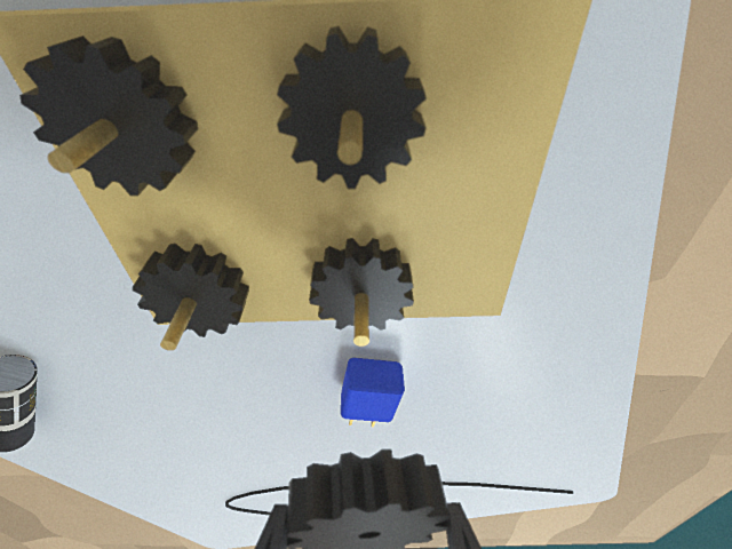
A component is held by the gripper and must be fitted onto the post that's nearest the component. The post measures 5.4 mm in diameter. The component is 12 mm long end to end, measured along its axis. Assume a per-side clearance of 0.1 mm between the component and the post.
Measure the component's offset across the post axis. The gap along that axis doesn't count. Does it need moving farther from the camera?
No.
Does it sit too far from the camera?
Yes.
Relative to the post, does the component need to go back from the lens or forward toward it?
Forward toward the lens, 7 mm.
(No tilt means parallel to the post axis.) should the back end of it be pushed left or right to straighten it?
left
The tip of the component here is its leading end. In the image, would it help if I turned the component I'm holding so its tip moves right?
Yes
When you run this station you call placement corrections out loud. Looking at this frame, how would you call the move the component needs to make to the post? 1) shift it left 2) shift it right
1
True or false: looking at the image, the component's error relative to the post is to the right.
True
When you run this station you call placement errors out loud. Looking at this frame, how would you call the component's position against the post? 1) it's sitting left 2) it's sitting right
2
